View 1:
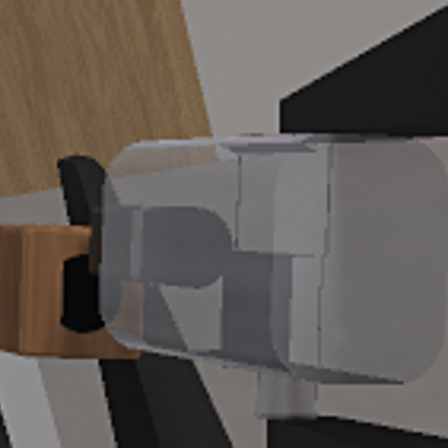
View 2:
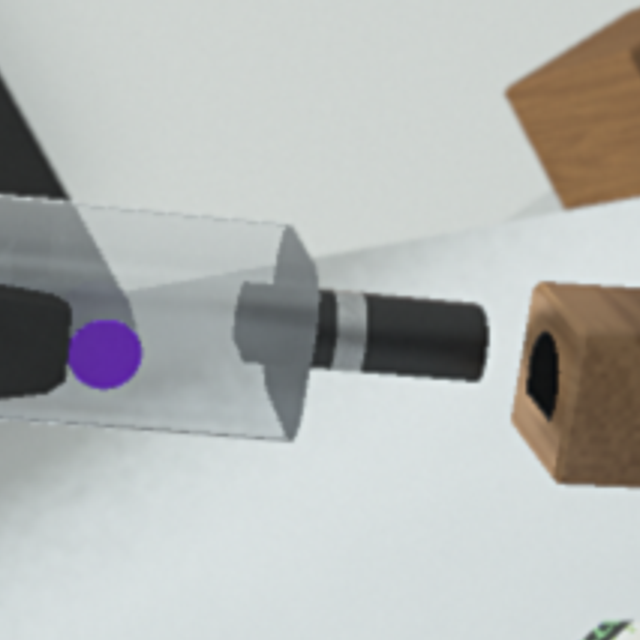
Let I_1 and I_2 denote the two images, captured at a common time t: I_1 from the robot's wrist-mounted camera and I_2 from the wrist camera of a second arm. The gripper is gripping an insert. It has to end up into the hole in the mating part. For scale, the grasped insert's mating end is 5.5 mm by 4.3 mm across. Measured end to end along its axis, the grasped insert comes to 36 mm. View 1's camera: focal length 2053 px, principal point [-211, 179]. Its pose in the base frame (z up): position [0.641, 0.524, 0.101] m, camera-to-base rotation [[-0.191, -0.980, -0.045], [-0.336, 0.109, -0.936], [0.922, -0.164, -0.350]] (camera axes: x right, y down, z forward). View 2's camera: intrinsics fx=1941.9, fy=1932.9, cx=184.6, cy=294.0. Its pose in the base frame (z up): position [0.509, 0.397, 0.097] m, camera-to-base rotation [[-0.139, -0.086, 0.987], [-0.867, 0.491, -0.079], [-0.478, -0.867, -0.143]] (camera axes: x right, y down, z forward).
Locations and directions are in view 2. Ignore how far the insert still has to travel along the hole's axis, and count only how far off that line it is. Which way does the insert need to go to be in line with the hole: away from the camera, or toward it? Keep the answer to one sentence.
It needs to go toward the camera.
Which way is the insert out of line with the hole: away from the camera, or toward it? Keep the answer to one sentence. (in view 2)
It is out of line away from the camera.
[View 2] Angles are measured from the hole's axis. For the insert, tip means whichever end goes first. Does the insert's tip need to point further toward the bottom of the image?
No
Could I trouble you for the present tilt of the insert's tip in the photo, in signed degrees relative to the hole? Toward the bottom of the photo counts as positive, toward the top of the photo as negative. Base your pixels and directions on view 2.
+1.6°
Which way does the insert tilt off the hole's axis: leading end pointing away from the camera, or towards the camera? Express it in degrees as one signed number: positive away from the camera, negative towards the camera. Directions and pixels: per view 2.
0.3
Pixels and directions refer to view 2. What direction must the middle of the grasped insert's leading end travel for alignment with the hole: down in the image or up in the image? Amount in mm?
2 mm down
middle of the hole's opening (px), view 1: [84, 293]
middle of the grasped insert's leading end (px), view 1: [108, 241]
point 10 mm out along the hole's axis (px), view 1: [135, 301]
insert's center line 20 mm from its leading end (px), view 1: [231, 250]
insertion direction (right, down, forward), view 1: [-0.22, 0.00, 0.98]
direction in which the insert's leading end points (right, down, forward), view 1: [-0.25, 0.00, 0.97]
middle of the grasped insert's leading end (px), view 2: [476, 346]
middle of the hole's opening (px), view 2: [542, 380]
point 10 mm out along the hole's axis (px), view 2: [381, 370]
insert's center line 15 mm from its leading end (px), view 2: [239, 325]
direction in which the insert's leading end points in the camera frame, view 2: [0.98, 0.09, 0.15]
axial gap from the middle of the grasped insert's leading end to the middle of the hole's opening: 3 mm
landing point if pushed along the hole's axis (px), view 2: [524, 349]
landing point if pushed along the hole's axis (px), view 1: [92, 240]
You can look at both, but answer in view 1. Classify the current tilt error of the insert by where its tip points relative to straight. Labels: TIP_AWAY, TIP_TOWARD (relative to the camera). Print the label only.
TIP_TOWARD
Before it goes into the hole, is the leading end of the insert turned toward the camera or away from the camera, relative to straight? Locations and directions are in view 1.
toward
